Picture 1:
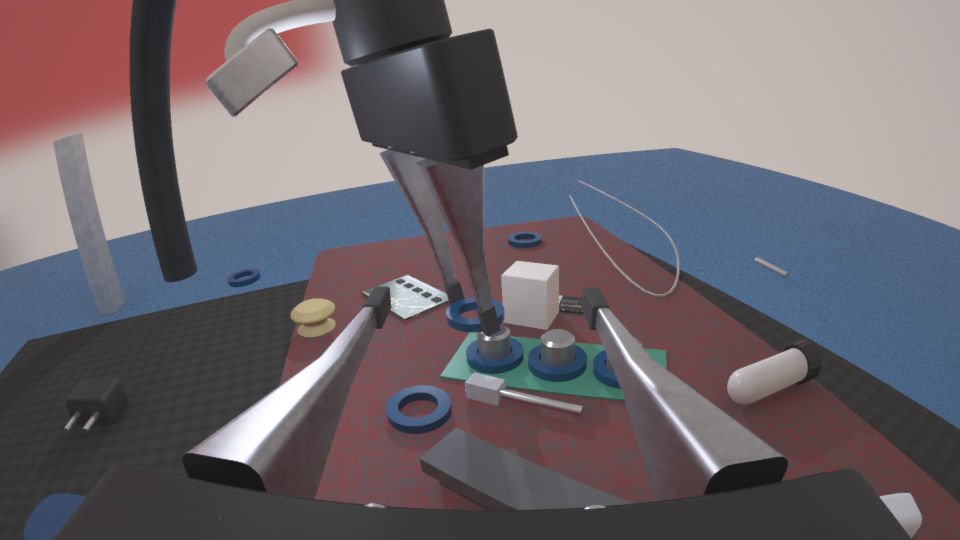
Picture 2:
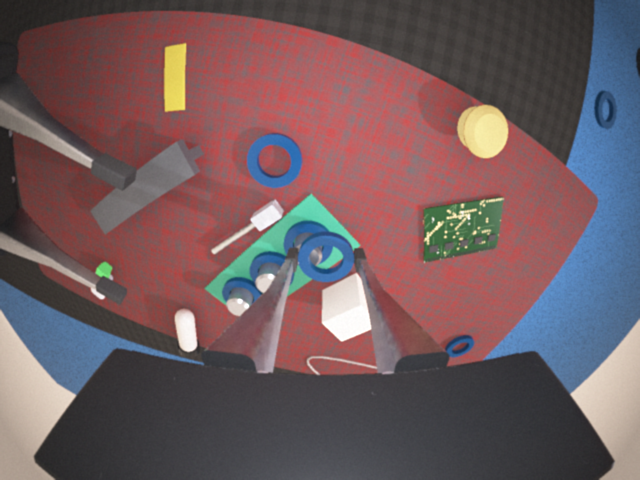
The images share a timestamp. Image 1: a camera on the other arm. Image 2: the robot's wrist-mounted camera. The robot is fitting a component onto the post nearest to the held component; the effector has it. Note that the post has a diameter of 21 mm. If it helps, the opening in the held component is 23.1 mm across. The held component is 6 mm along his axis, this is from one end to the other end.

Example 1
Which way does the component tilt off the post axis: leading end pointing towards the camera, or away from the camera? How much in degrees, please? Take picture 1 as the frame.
0°
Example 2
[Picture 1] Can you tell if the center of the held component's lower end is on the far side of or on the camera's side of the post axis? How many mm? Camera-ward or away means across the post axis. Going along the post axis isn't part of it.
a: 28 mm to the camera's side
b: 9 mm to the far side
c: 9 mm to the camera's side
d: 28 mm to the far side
b
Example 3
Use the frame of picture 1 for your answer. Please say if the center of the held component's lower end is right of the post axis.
no
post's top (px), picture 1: x=493, y=329
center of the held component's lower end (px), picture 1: x=475, y=318
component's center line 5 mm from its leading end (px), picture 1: x=475, y=311
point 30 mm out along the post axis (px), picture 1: x=490, y=286
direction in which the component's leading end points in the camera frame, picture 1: [0.07, 0.92, 0.38]
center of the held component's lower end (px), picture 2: x=326, y=255
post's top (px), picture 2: x=306, y=257
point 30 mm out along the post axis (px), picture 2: x=303, y=285
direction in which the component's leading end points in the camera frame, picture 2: [0.01, -0.51, 0.86]
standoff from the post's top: 4 mm
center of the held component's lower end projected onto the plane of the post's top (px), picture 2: x=326, y=252
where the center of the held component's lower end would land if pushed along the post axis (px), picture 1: x=476, y=323
